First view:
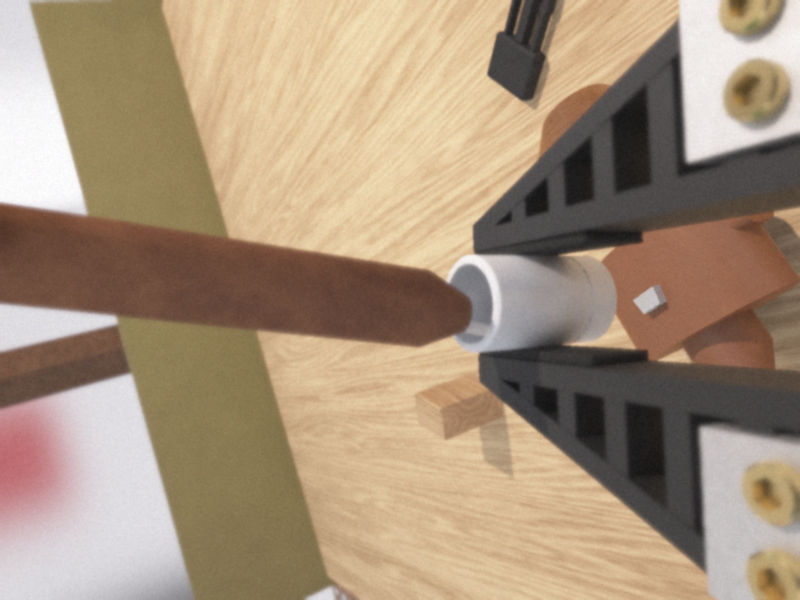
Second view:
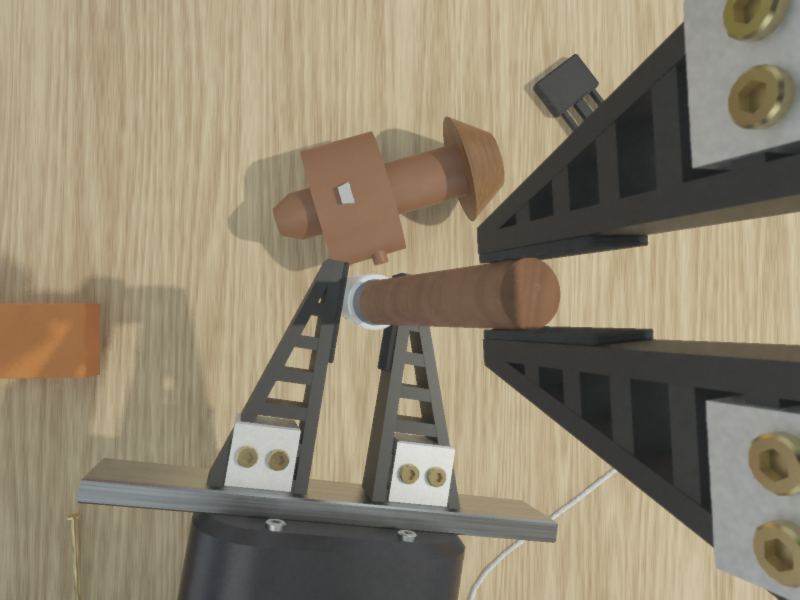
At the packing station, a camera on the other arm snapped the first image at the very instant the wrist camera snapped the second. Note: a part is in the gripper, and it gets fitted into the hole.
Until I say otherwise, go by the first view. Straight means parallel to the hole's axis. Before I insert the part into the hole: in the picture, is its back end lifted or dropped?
Lifted

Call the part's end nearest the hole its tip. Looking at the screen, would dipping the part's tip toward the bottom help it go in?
No

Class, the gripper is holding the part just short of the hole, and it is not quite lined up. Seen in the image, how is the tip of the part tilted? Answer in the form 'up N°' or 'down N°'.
down 9°

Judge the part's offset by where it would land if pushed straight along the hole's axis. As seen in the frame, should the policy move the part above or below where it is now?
Above

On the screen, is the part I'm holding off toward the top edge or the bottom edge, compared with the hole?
bottom

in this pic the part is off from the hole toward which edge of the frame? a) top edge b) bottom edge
b

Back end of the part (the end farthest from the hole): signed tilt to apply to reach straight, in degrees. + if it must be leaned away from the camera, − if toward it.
-5°

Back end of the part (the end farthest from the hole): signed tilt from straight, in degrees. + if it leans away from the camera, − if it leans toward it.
5°
